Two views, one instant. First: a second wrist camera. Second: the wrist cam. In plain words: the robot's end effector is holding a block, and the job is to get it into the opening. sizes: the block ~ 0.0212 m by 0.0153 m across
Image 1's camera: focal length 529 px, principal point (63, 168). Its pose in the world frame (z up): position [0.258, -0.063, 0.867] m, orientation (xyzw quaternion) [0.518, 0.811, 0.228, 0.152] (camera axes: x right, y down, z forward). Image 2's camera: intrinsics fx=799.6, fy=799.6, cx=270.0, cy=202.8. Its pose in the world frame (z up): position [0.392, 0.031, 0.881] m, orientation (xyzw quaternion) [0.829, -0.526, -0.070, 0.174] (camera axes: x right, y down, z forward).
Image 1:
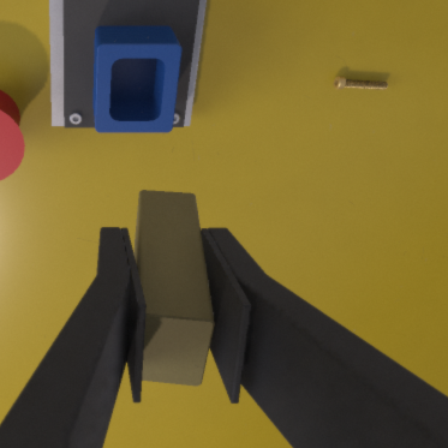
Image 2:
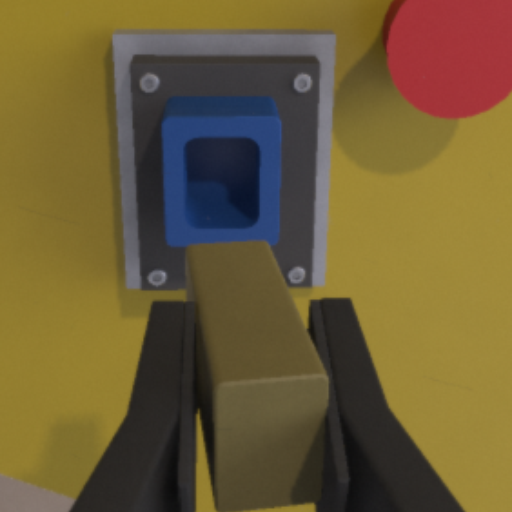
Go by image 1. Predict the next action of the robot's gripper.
Tilt the block's rear end 6° right, pivoting on its tip. Shift the block 2.0 mm right and 6.0 mm to the near side. Then slide it straight in.
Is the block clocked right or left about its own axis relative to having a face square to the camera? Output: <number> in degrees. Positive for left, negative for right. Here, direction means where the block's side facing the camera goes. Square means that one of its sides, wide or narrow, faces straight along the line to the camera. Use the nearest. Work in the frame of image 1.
-8
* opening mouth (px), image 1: (136, 90)
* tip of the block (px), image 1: (163, 221)
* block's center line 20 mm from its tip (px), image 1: (166, 270)
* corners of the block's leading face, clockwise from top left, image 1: (139, 188), (196, 192), (186, 252), (133, 248)
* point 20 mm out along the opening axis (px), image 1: (142, 112)
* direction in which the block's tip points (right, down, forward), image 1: [0.12, -0.53, 0.84]
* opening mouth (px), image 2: (222, 184)
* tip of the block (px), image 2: (227, 293)
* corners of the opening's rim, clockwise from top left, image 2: (182, 137), (260, 137), (259, 228), (185, 229)
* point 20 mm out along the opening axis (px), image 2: (222, 210)
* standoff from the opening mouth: 77.4 mm
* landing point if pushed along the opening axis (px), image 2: (222, 162)
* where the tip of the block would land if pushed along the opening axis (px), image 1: (135, 105)
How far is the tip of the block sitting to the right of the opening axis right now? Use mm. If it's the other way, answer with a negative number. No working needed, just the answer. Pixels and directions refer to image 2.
0.4
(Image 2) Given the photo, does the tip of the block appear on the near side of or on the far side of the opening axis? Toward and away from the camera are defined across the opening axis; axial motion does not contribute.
near side
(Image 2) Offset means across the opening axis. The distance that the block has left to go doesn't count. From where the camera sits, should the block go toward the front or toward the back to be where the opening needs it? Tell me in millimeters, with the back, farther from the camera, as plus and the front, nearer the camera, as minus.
+6.3 mm
